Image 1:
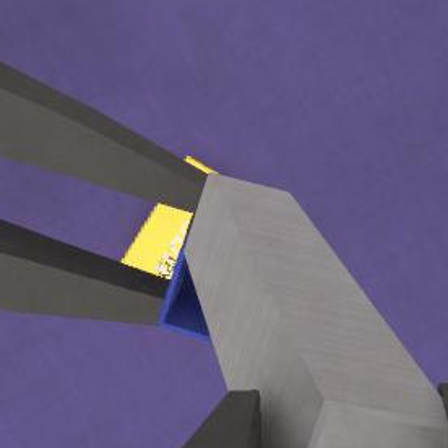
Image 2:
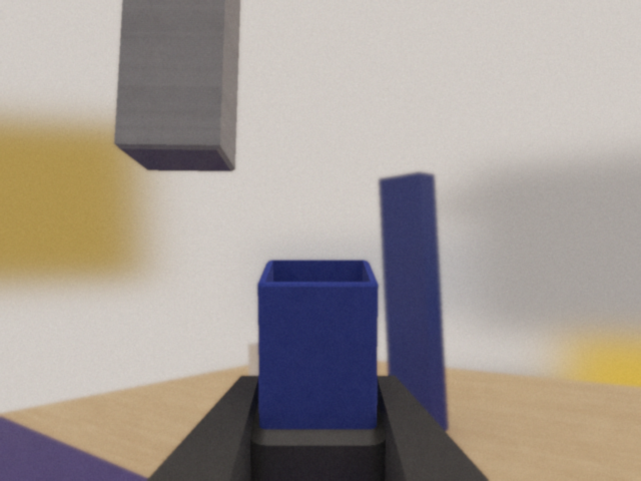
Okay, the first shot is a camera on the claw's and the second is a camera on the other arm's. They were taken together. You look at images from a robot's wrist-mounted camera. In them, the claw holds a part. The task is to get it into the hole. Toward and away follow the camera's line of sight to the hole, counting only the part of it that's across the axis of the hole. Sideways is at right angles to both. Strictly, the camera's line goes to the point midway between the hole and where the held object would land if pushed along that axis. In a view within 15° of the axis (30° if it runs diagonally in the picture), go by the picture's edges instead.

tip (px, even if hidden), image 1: [236, 220]
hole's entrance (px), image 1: [211, 298]
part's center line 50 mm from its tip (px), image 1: [296, 337]
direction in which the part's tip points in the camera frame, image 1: [-0.28, -0.26, 0.93]
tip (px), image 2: [179, 161]
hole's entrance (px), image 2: [317, 270]
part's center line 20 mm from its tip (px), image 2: [184, 44]
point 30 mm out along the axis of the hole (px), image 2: [317, 86]
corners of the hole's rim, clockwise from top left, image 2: [273, 260], [362, 260], [370, 282], [265, 282]
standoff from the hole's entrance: 0.018 m
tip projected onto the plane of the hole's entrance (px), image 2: [183, 269]
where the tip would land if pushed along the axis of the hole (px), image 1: [244, 199]

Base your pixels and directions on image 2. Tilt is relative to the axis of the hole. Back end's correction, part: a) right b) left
b

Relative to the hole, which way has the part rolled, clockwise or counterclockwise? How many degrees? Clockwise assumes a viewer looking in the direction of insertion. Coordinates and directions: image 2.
0°

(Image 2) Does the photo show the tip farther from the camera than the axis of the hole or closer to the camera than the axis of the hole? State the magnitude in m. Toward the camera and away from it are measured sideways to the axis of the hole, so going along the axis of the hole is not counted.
farther, 0.003 m

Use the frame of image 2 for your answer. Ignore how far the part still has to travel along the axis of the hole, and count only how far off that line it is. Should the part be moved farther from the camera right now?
No

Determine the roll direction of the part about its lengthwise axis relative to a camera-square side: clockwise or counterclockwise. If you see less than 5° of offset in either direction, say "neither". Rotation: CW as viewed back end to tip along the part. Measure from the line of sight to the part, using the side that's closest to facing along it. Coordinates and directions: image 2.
clockwise

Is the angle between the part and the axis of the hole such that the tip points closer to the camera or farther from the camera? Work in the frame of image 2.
closer

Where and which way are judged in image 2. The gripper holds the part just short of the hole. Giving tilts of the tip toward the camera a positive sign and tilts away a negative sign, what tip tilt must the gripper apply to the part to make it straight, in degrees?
-16°
